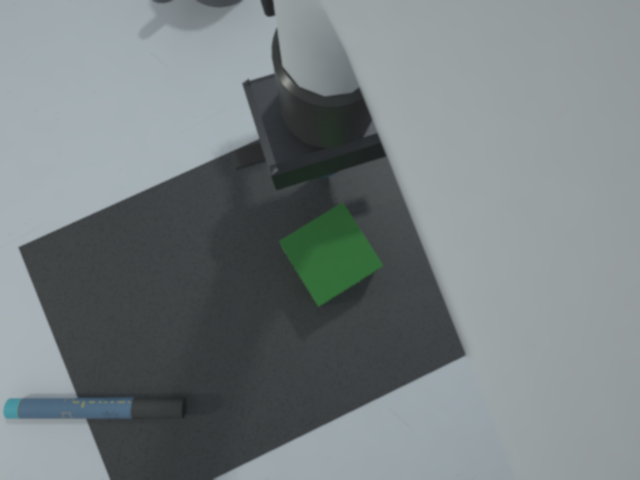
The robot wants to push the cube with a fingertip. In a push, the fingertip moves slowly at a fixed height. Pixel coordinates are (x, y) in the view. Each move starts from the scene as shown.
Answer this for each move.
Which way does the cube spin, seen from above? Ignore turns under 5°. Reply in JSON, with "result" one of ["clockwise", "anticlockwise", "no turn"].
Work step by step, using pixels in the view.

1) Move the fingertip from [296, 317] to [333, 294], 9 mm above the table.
Center of mass: [330, 257]
Looking along the push, its line passes 26 mm right of the center of mass.
Pushing on the right turns it counterclockwise.
Answer: {"result": "anticlockwise"}

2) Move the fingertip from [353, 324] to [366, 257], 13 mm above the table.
Center of mass: [330, 257]
Looking along the push, its line passes 30 mm right of the center of mass.
Pushing on the right turns it counterclockwise.
Answer: {"result": "anticlockwise"}

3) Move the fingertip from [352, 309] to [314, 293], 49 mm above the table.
Center of mass: [330, 257]
Looking along the push, its line passes 32 mm left of the center of mass.
Pushing on the left turns it clockwise.
Answer: {"result": "clockwise"}

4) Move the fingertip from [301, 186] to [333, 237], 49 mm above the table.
Center of mass: [330, 257]
Looking along the push, its line passes 9 mm left of the center of mass.
Pushing on the left turns it clockwise.
Answer: {"result": "clockwise"}

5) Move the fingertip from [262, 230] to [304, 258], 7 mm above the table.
Center of mass: [330, 257]
Looking along the push, its line passes 10 mm right of the center of mass.
Pushing on the right turns it counterclockwise.
Answer: {"result": "anticlockwise"}
